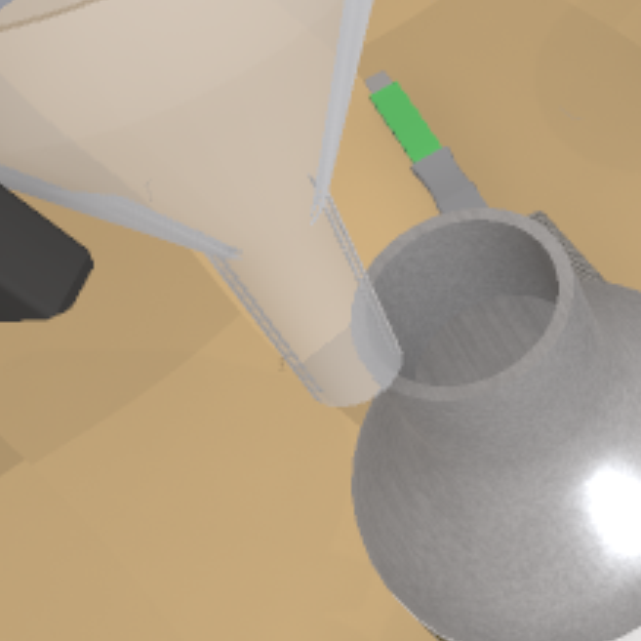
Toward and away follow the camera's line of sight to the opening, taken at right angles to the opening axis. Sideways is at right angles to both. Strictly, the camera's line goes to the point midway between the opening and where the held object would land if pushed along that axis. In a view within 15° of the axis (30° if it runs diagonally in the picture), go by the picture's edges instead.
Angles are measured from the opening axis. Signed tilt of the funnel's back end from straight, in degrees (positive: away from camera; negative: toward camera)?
+10°
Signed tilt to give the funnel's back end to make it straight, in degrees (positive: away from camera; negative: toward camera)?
-10°
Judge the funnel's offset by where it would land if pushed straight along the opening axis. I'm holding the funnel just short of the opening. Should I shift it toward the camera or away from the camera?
I should shift it away from the camera.
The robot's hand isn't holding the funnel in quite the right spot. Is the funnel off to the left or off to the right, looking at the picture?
It's off to the left.
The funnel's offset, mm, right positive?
-15 mm
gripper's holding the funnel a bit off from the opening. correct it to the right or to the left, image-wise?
to the right
